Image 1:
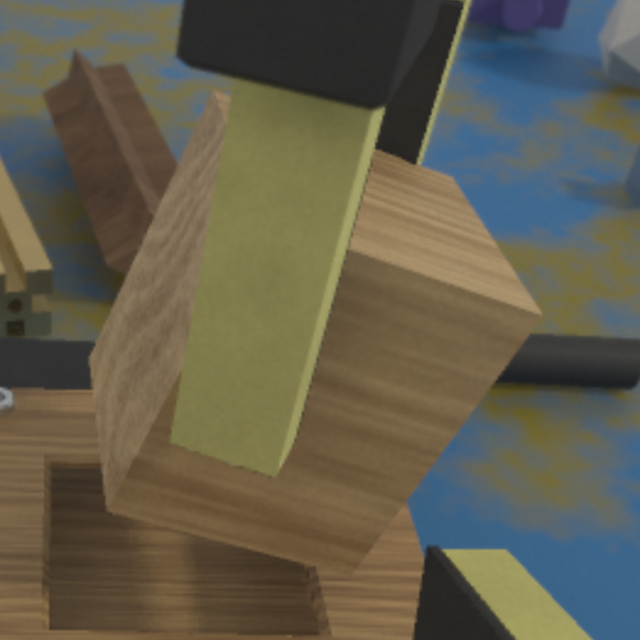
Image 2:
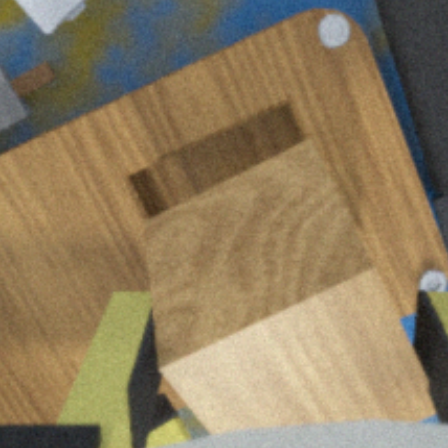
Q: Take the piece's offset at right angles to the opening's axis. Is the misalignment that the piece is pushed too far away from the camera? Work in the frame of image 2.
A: Yes
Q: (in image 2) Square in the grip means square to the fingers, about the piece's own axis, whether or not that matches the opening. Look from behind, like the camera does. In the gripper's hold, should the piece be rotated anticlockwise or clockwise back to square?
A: It should be rotated clockwise by 25 degrees.
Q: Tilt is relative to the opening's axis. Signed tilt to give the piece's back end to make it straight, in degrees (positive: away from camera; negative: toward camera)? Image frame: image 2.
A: -18°
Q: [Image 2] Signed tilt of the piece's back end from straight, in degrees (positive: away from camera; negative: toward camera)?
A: +18°
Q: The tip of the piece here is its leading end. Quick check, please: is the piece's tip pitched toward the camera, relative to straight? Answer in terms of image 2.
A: Yes
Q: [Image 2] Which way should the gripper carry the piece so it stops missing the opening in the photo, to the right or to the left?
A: It should carry it to the left.
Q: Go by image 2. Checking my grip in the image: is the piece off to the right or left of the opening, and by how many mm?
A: Right, 4.0 mm
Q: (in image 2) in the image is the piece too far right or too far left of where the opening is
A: too far right
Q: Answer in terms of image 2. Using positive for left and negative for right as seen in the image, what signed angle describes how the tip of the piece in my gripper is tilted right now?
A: 8°
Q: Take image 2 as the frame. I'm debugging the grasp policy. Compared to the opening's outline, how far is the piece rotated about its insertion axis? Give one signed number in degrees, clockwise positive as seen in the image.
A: -3°
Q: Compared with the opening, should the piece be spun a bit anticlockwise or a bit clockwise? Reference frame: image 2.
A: clockwise
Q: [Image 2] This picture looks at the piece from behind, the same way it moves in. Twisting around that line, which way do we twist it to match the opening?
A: Clockwise.
